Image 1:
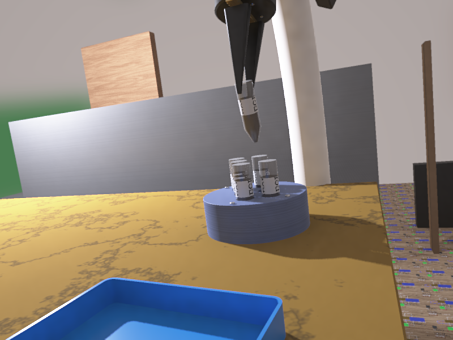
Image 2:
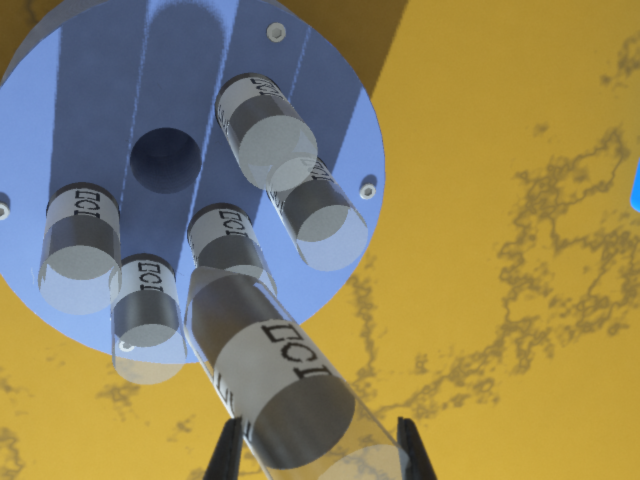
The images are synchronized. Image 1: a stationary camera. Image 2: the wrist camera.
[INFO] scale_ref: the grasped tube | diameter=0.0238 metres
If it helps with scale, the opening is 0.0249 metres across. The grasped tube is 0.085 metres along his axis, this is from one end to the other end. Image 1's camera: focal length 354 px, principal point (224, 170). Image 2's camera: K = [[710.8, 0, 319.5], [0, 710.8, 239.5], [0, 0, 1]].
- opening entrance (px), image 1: (266, 190)
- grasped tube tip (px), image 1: (255, 142)
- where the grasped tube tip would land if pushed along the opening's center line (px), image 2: (177, 178)
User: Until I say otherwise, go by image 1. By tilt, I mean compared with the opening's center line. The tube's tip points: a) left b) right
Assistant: b
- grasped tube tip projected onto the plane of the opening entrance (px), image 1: (261, 190)
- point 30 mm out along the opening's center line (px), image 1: (264, 169)
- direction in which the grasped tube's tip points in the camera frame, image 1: [0.23, 0.92, 0.31]
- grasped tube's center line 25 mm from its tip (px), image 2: (234, 323)
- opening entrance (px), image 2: (166, 161)
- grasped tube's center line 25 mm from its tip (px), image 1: (252, 125)
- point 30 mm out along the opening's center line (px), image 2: (174, 195)
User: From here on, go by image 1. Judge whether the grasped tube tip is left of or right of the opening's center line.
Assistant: left
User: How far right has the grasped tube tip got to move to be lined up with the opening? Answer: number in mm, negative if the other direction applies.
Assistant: 7
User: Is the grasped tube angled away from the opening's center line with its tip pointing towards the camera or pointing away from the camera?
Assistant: away
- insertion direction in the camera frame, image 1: [0.12, 0.98, 0.14]
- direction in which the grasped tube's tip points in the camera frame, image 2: [-0.46, -0.43, 0.77]
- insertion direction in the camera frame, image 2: [-0.26, -0.45, 0.85]
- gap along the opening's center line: 70 mm
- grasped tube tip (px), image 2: (200, 275)
